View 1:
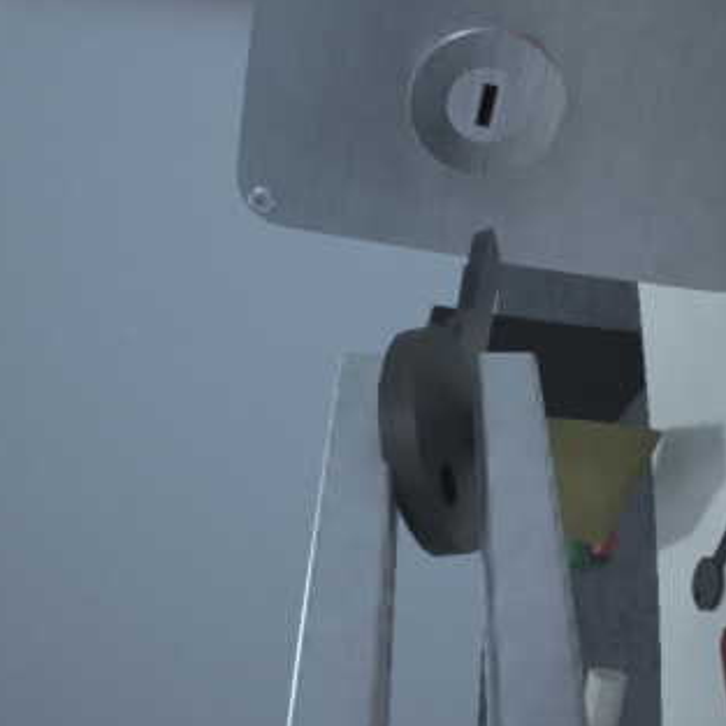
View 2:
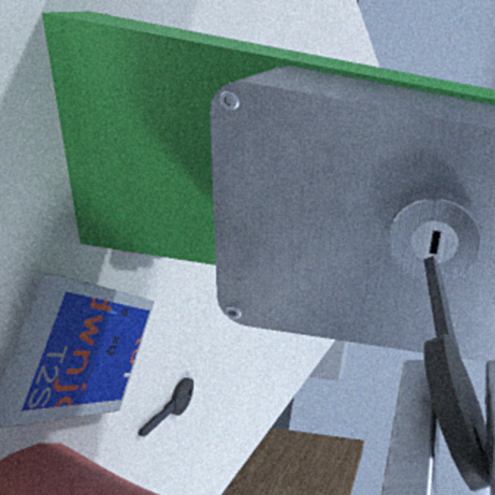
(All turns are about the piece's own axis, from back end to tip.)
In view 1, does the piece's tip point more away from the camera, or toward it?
away

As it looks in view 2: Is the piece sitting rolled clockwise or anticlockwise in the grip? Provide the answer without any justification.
anticlockwise
